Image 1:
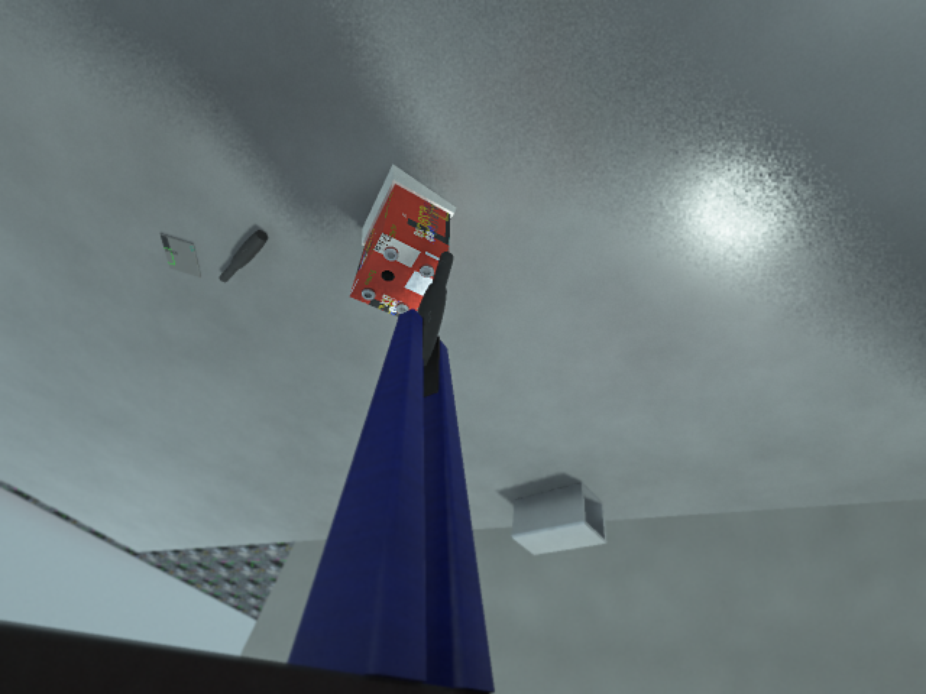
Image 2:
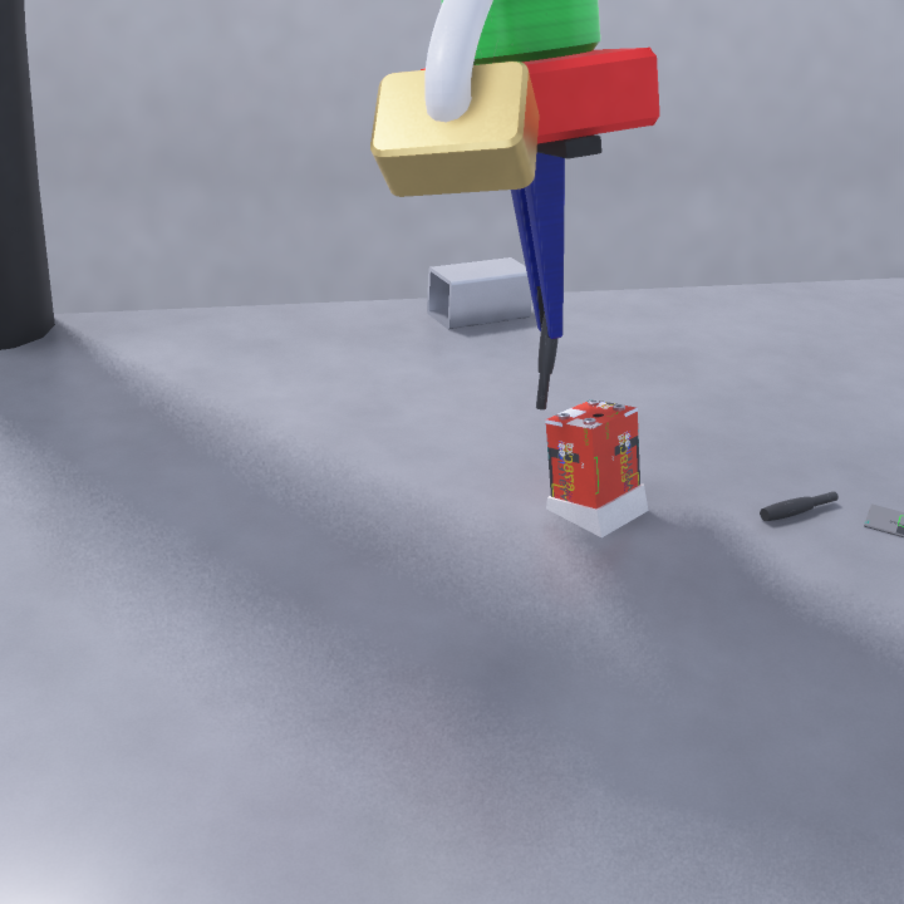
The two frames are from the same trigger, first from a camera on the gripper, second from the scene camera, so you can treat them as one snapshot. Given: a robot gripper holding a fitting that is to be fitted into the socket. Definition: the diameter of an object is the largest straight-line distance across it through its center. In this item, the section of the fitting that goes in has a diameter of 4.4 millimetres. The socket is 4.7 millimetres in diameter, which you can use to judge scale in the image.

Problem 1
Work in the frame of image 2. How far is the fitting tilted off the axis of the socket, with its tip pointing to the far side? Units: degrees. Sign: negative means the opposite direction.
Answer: -3
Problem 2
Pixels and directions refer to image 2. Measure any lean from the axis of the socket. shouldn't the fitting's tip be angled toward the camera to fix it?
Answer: no
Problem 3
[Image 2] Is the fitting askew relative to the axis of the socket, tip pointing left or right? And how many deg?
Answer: 10° left
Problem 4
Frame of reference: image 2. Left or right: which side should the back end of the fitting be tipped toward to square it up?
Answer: Left
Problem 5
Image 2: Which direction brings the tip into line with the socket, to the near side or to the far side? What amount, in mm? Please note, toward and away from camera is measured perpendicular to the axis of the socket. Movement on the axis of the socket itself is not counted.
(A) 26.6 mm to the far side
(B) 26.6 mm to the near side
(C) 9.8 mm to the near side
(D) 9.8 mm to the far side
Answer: D
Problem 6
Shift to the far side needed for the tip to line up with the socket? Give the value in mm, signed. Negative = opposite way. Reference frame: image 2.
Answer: +9.8
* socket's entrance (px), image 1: (387, 276)
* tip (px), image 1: (447, 256)
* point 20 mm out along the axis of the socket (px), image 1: (379, 314)
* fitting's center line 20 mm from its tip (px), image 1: (433, 301)
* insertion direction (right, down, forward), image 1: [0.00, -0.73, 0.68]
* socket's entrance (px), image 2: (598, 415)
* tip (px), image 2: (540, 408)
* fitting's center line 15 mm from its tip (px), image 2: (545, 372)
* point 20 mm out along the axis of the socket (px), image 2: (595, 369)
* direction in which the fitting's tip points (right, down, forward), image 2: [-0.09, 0.95, 0.30]
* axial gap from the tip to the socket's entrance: 7.9 mm
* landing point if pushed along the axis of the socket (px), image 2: (542, 426)
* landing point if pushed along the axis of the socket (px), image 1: (447, 243)
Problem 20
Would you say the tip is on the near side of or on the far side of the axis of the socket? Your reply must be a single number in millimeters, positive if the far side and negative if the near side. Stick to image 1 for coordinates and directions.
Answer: -17.2
